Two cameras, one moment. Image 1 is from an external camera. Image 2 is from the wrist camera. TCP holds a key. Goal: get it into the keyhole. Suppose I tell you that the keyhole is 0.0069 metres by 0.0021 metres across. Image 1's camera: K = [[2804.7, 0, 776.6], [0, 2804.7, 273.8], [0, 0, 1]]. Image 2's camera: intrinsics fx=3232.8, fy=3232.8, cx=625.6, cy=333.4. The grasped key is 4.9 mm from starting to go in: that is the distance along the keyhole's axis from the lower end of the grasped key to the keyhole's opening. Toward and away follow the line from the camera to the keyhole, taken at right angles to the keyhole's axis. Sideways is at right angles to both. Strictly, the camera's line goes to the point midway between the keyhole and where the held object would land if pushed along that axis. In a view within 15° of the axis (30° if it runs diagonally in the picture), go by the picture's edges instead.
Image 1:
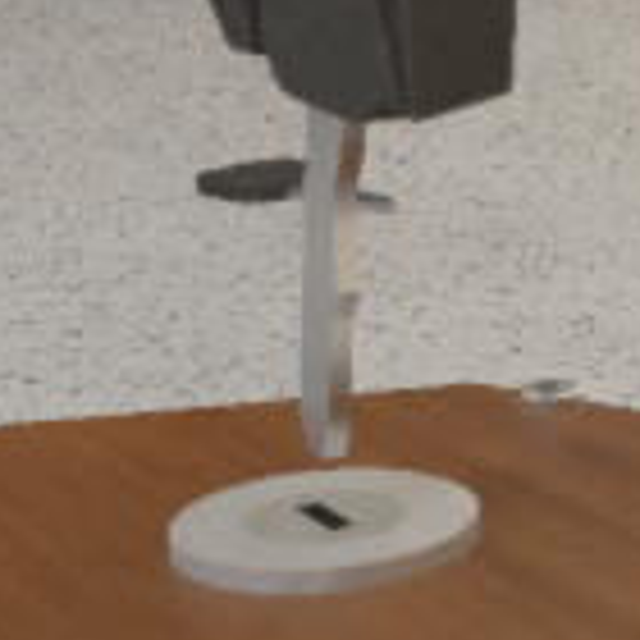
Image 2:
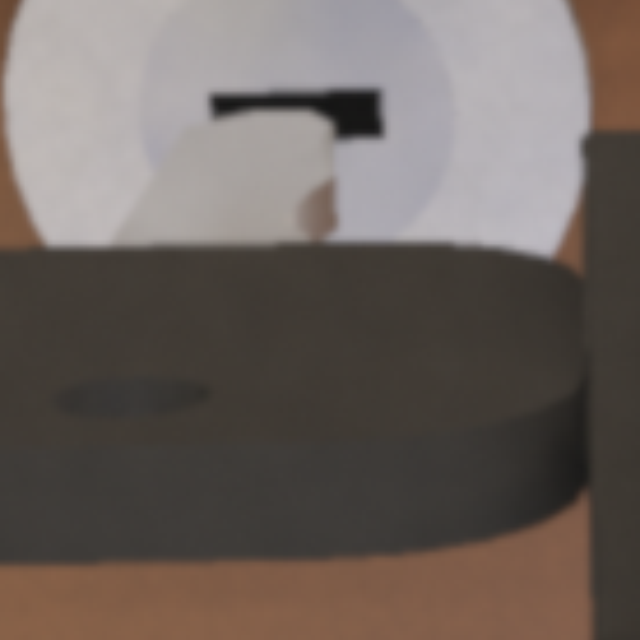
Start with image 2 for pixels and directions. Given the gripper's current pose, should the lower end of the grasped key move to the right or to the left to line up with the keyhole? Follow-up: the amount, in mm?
0 mm
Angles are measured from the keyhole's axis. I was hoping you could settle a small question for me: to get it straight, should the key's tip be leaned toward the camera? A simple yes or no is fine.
Yes
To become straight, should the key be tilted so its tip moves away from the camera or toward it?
It should be tilted so its tip moves toward the camera.
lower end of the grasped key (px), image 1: (327, 454)
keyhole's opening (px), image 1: (325, 517)
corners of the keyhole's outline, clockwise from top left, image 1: (292, 508), (318, 502), (358, 525), (332, 531)
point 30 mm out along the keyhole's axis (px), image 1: (296, 130)
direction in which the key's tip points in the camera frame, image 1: [-0.06, 0.97, 0.22]
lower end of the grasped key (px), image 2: (282, 135)
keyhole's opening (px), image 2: (297, 116)
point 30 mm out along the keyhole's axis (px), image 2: (194, 369)
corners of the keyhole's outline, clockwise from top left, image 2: (208, 93), (381, 86), (385, 138), (213, 145)
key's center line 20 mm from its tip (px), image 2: (230, 244)
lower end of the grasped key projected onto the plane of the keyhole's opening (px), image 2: (295, 102)
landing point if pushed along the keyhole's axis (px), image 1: (331, 515)
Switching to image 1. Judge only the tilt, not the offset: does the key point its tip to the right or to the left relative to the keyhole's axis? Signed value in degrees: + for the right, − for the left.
-5.6
